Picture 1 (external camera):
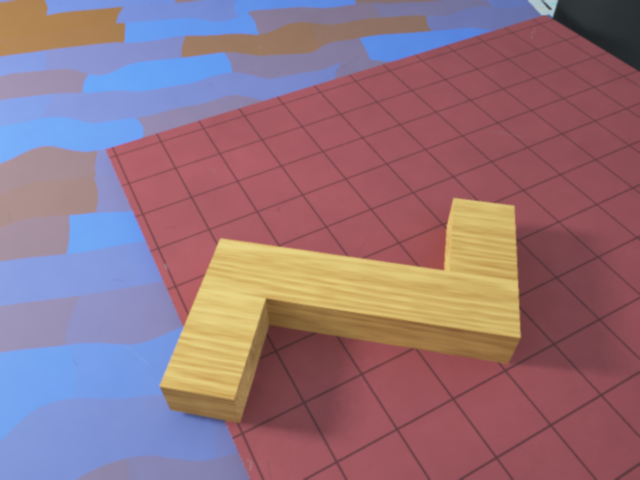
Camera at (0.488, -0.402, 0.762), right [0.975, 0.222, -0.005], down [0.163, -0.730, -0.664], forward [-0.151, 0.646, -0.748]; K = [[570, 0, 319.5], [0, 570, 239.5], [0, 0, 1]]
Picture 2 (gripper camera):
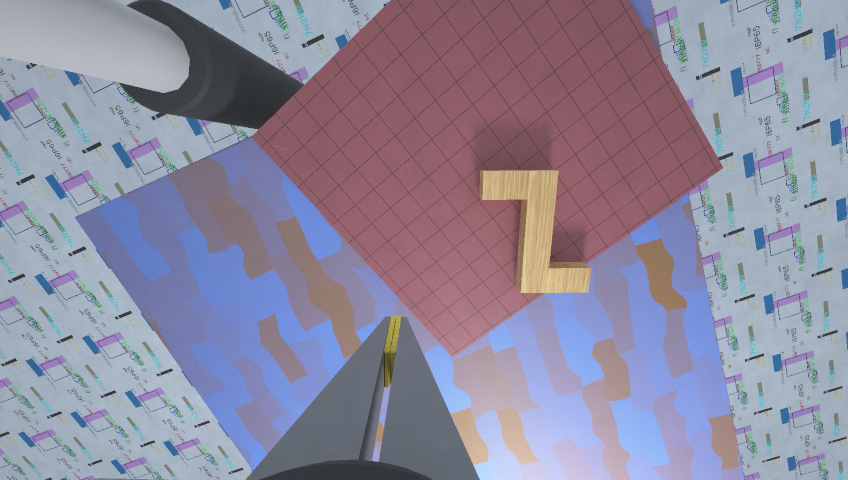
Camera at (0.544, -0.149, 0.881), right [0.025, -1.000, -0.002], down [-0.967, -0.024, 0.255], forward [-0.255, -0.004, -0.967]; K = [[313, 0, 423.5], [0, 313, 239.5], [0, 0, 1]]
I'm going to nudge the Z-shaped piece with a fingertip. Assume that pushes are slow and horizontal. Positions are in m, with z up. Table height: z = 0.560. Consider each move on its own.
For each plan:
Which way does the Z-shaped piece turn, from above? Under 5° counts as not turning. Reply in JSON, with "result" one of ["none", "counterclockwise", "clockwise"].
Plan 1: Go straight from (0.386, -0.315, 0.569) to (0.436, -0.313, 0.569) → {"result": "counterclockwise"}
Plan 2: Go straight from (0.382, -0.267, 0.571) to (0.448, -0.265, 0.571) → {"result": "none"}
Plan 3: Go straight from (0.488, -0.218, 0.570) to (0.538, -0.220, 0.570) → {"result": "clockwise"}
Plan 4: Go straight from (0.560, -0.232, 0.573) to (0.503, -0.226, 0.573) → {"result": "counterclockwise"}
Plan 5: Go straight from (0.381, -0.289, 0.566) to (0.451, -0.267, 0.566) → {"result": "none"}
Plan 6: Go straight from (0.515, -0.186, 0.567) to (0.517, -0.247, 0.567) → {"result": "clockwise"}
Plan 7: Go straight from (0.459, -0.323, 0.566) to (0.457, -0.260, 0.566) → {"result": "clockwise"}
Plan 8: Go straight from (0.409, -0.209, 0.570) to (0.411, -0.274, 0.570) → {"result": "counterclockwise"}
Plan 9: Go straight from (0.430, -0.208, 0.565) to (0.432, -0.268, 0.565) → {"result": "counterclockwise"}
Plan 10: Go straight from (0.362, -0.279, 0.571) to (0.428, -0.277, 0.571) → {"result": "none"}
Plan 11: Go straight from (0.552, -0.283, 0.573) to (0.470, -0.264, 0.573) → {"result": "counterclockwise"}
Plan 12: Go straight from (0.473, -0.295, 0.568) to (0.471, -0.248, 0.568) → {"result": "none"}
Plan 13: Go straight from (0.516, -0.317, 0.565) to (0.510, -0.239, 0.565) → {"result": "counterclockwise"}
